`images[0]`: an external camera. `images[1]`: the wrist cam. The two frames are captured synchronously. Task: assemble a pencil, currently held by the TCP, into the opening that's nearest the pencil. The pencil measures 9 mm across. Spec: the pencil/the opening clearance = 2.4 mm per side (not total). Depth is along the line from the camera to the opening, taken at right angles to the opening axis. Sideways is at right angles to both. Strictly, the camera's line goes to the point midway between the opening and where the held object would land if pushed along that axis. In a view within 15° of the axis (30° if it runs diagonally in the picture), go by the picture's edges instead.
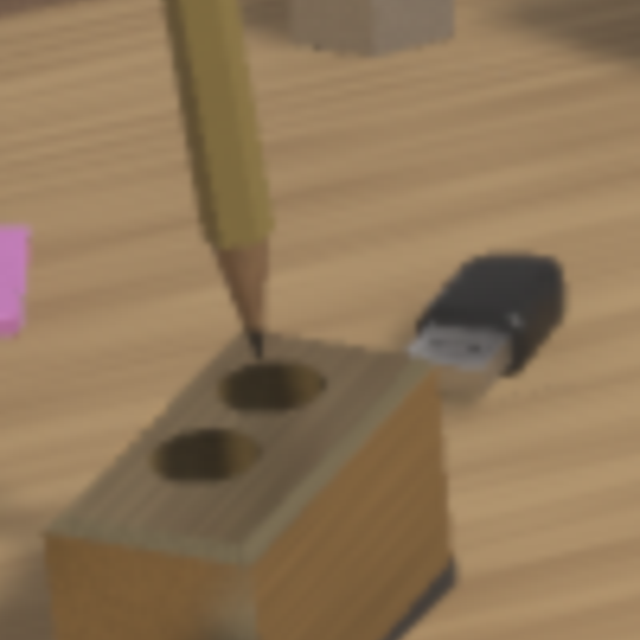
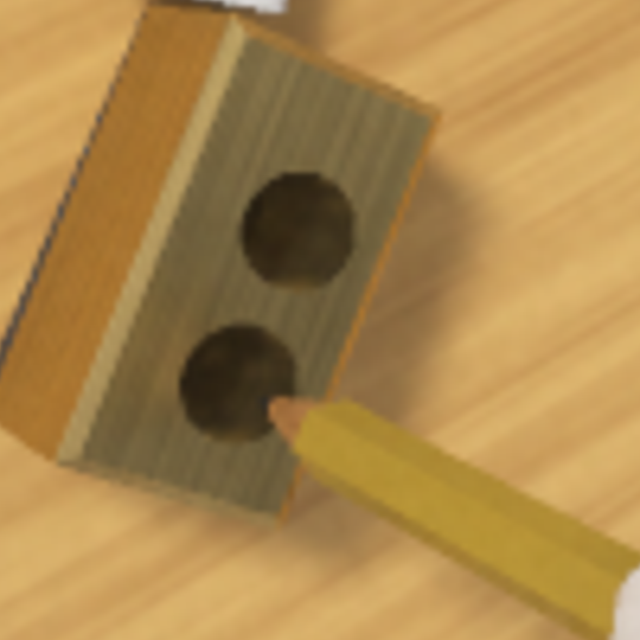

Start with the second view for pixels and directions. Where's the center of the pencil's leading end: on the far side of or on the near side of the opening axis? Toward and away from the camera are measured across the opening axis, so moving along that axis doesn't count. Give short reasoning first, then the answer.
The second view: leading end at [262, 400], opening at [239, 384]
The first view: leading end at [259, 356], opening at [270, 387]
Let g be the gap along the axis, d the offset away from the second view's camera, and s the offset downward in the second view
s ≈ 0.5 mm
In the second view it looks 3.0 mm out along the axis: 0.4 g + 0.92 d = 3.0
In the first view it looks 3.9 mm out along the axis: 0.88 g + 0.27 d + 0.38 s = 3.9
Solving: g = 3.7 mm, d = 1.6 mm
Final answer: far side

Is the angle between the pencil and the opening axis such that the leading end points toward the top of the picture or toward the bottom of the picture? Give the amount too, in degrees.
2 degrees up

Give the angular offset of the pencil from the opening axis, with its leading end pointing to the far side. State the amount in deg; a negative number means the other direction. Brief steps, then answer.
If it were straight, the pencil would be seen about 24° from end-on
It's seen about 30° from end-on
Its rear end leans 30 - 24 = 6° to the far side, so its leading end points to the near side
Final answer: -6
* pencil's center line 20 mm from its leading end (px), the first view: [234, 207]
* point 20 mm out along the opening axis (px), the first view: [256, 242]
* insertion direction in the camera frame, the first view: [0.09, 0.89, 0.45]
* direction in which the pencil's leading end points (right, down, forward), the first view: [0.15, 0.91, 0.38]
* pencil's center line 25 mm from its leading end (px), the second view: [370, 461]
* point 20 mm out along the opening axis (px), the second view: [310, 418]
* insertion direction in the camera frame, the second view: [-0.58, -0.16, 0.80]
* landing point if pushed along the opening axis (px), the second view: [249, 394]
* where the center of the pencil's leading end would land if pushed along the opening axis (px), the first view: [261, 382]

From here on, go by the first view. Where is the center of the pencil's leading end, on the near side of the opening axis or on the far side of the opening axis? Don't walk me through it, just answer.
far side

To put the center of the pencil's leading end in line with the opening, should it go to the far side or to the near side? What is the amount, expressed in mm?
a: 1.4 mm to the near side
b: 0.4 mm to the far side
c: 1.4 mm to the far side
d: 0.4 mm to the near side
a
